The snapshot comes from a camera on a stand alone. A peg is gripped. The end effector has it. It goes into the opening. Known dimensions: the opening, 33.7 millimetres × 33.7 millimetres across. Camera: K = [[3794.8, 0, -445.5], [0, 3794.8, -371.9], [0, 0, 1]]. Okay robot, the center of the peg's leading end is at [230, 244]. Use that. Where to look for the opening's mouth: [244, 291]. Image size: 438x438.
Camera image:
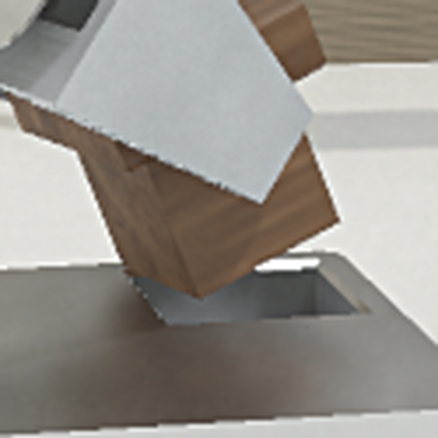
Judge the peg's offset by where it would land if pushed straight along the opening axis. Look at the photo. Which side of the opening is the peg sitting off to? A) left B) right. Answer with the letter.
A
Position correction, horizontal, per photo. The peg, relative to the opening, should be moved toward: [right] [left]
Right
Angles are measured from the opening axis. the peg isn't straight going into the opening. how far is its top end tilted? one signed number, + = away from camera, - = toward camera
-8°
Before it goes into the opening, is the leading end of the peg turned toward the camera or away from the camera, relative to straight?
away
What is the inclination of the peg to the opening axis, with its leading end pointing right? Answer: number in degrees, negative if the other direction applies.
19
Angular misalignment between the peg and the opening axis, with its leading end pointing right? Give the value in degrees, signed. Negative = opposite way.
19
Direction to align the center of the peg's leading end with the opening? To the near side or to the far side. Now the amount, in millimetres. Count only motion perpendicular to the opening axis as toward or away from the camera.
Hard to tell from this view: probably between 8.0 mm to the near side and 2.0 mm to the far side. I'd look again from closer, or from another side.
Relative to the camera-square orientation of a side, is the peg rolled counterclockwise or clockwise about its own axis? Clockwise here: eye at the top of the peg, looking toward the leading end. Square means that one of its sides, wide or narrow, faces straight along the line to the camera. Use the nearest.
Counterclockwise
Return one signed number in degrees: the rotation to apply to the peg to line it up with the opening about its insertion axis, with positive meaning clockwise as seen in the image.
15
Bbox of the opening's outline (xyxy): [129, 261, 366, 323]
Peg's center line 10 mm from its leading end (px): [210, 194]
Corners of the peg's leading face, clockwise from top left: [122, 266], [258, 192], [341, 221], [200, 299]
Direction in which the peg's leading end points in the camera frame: [0.38, 0.91, 0.16]
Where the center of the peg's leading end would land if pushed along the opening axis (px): [231, 285]
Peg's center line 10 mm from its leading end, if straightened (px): [228, 188]
